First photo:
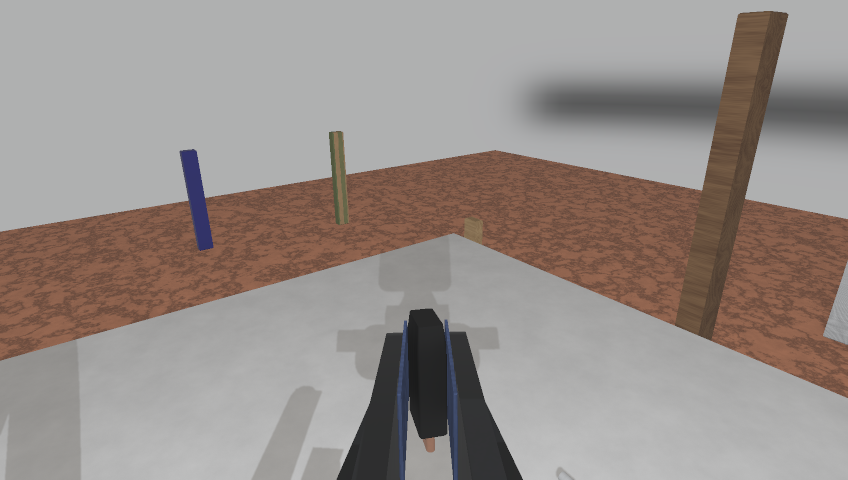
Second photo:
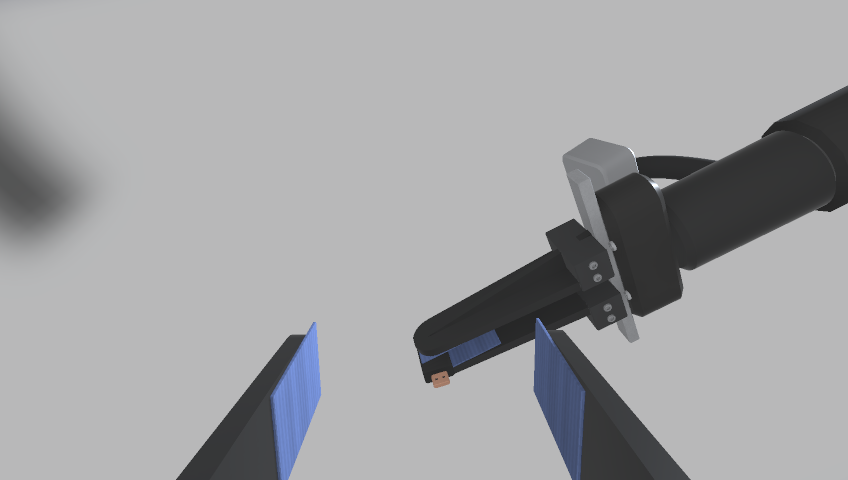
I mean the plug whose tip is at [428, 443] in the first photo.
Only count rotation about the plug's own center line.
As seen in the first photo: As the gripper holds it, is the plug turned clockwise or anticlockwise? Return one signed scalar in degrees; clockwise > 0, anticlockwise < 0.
-13
